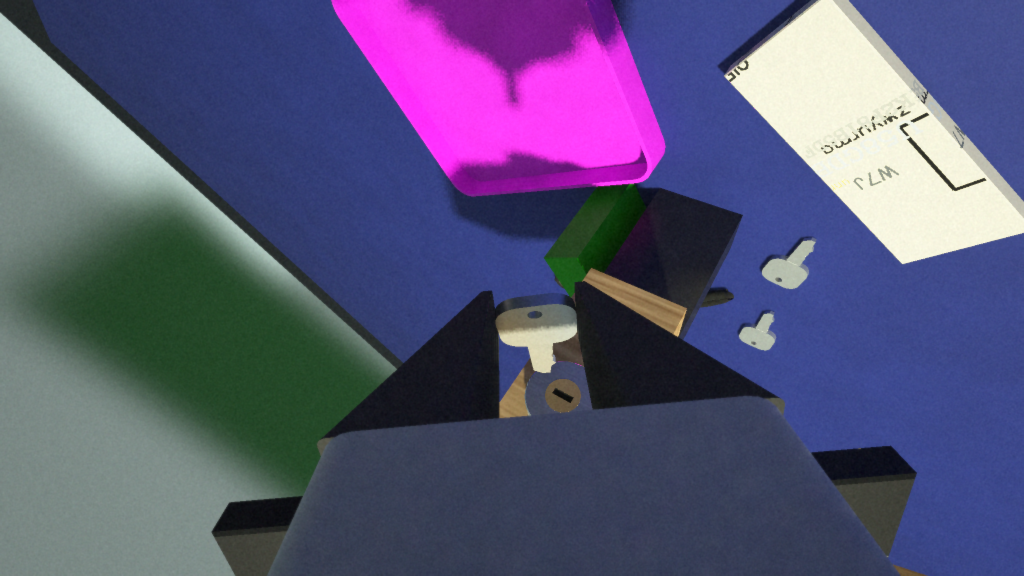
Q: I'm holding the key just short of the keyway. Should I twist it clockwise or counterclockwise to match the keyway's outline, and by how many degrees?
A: Clockwise, 37 degrees.
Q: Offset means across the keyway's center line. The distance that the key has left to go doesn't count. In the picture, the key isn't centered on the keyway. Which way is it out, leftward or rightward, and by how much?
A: Leftward, 4.9 mm
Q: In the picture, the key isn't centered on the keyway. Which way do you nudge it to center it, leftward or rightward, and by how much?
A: Rightward, 4.9 mm
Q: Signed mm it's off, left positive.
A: 4.9 mm
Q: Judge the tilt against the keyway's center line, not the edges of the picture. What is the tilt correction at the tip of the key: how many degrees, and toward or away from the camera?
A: 2° toward the camera
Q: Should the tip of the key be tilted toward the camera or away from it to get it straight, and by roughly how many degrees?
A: Toward the camera, 2°
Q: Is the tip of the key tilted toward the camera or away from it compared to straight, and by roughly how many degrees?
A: Away from the camera, 2°
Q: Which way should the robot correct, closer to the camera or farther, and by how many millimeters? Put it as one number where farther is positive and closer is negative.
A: +5.1 mm
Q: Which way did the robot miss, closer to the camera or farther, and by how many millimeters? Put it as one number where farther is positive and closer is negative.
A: -5.1 mm
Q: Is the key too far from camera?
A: No
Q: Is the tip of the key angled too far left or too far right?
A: Too far right
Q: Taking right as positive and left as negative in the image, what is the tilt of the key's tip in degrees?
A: 2°
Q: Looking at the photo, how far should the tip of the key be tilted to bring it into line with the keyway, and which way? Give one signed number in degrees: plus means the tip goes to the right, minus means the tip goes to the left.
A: -2°
